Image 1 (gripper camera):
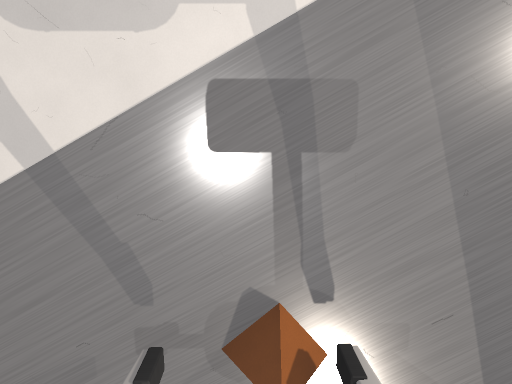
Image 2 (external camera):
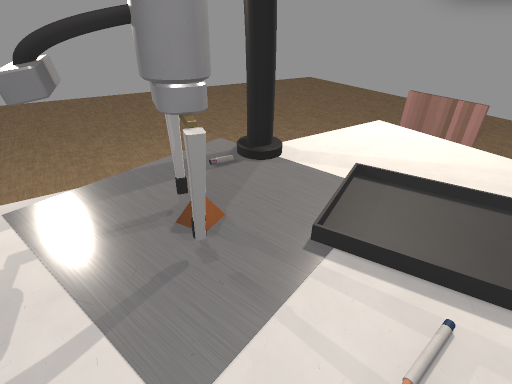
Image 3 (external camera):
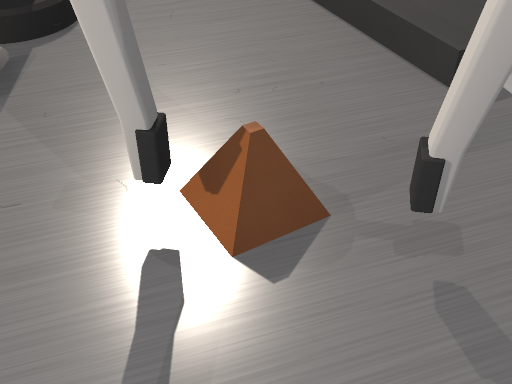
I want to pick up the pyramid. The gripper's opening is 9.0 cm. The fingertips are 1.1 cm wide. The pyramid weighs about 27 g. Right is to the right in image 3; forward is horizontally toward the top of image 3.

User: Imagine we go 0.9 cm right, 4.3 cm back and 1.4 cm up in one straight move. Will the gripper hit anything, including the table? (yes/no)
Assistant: no
